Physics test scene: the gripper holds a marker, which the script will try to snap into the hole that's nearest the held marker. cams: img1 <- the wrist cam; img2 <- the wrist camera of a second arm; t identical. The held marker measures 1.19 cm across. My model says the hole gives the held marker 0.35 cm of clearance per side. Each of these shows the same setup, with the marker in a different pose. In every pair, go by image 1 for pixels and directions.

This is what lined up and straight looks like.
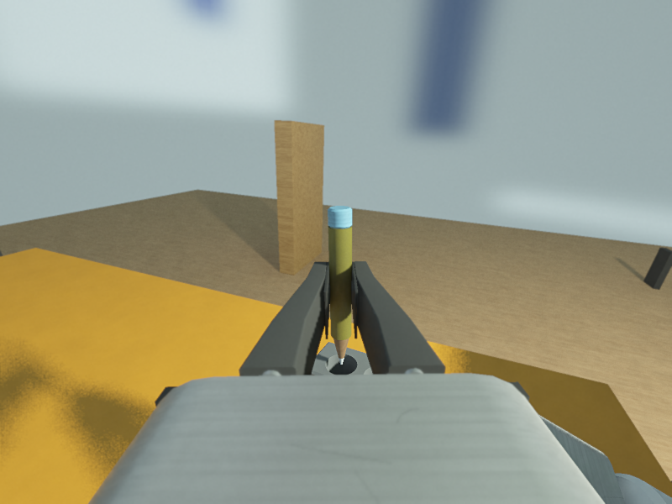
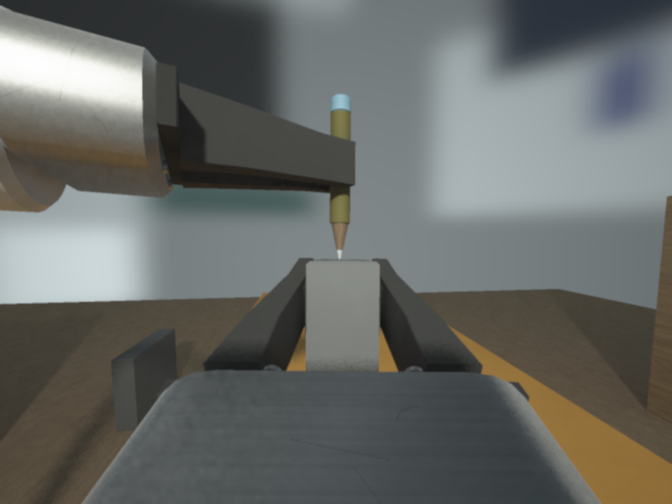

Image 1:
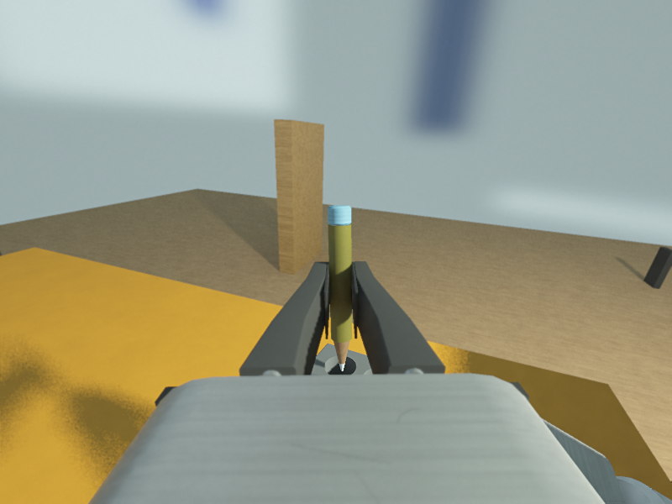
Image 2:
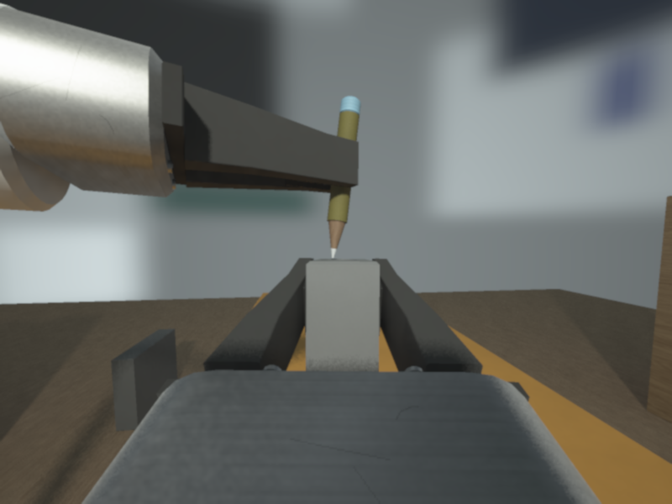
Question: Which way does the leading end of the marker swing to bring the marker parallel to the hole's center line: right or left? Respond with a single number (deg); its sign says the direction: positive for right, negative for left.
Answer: -0.4
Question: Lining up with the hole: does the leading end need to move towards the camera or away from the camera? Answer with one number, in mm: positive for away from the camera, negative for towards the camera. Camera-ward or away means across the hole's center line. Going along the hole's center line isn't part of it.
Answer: 4.9
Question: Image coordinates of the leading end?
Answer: [342, 370]
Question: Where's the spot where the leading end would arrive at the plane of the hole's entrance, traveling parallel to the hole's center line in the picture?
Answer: [342, 371]

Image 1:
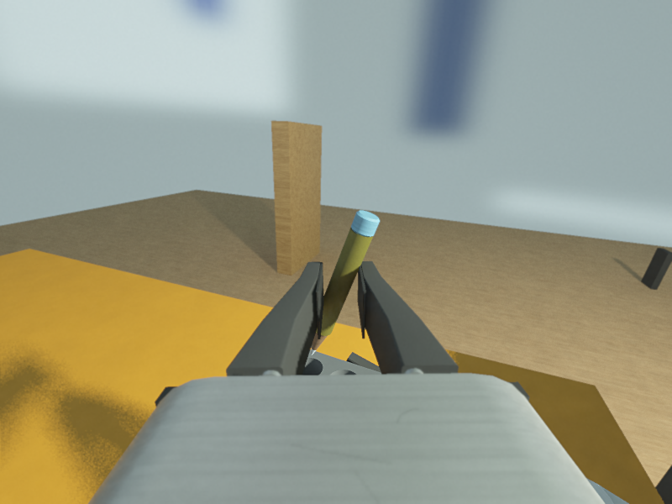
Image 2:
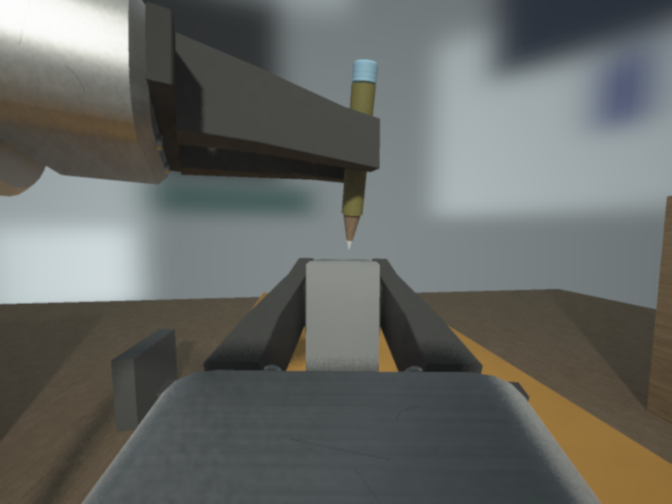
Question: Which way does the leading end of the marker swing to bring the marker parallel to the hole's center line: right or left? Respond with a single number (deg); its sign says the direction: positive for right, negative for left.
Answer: 19.0
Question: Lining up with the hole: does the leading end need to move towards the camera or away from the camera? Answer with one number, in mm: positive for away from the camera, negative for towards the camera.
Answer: -4.4
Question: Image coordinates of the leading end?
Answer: [311, 354]
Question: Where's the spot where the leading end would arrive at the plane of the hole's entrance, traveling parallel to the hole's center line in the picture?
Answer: [312, 362]

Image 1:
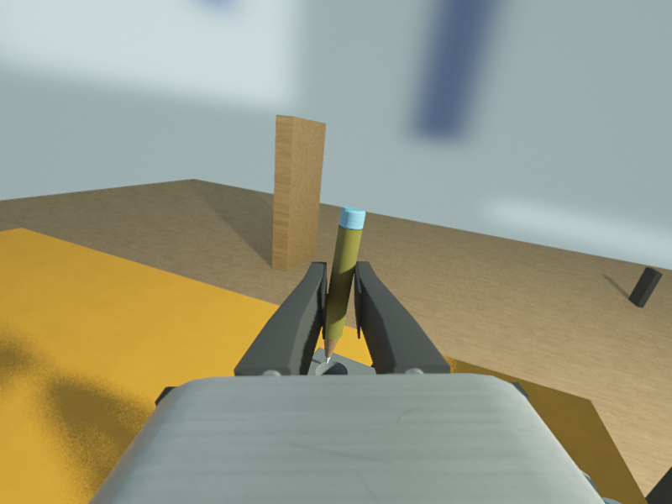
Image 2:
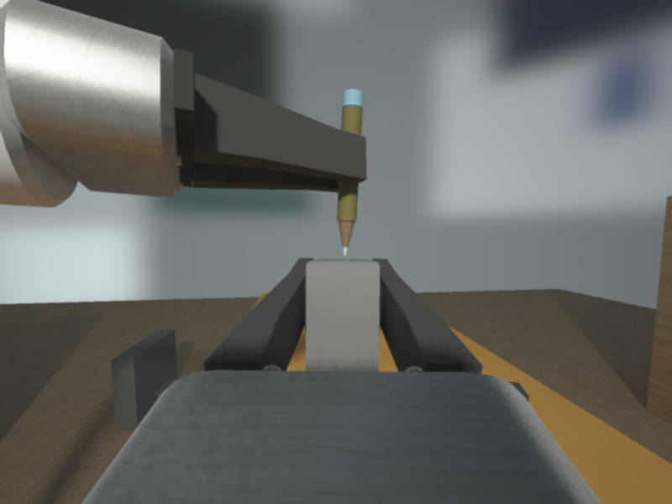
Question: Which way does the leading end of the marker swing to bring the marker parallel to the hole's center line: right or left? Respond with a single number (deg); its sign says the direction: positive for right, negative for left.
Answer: 5.7
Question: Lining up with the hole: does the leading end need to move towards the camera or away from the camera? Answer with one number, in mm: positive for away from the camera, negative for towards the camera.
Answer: -5.1
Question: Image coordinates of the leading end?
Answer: [326, 362]
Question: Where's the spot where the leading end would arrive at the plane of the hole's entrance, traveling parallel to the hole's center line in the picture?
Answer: [326, 365]
